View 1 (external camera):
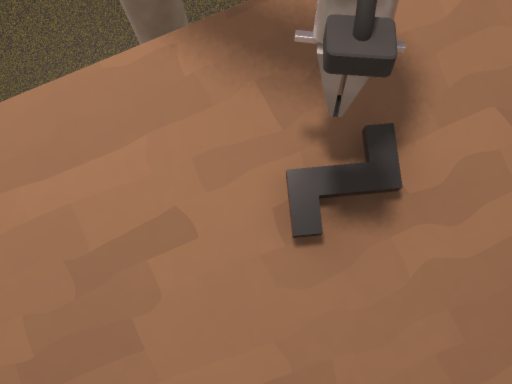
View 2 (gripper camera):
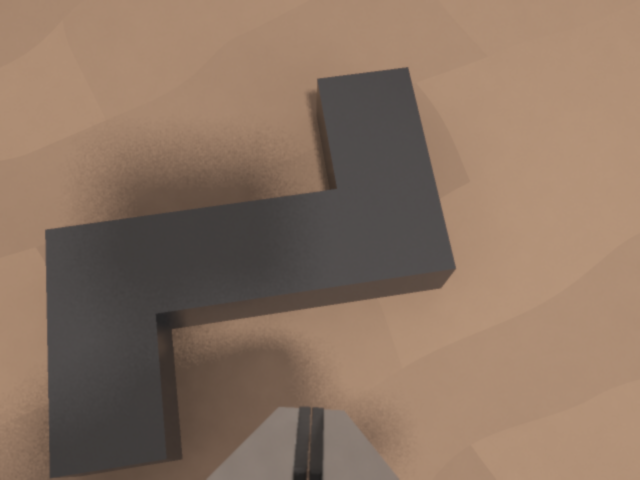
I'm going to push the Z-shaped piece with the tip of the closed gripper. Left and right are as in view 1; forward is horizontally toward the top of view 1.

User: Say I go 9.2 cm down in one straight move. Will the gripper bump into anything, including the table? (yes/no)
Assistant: yes
